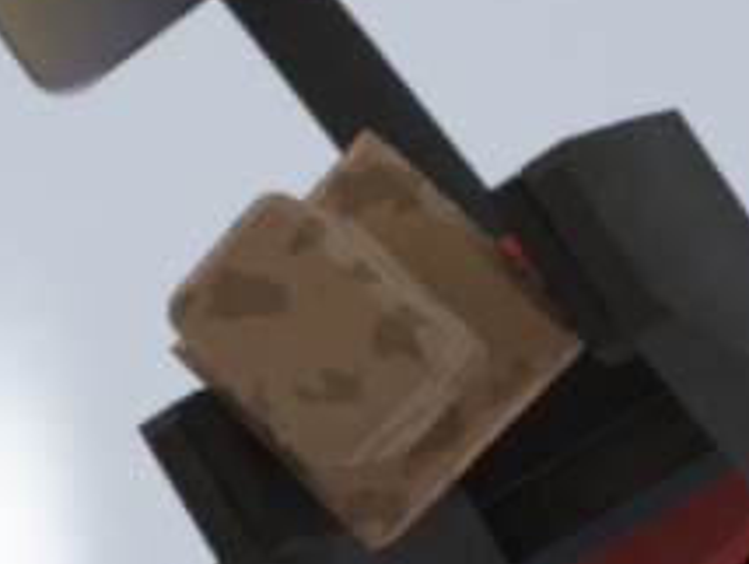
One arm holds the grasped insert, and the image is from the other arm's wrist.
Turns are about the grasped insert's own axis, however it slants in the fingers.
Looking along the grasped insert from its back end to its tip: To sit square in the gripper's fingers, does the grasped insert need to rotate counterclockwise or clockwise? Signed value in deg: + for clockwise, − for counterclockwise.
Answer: -13.7
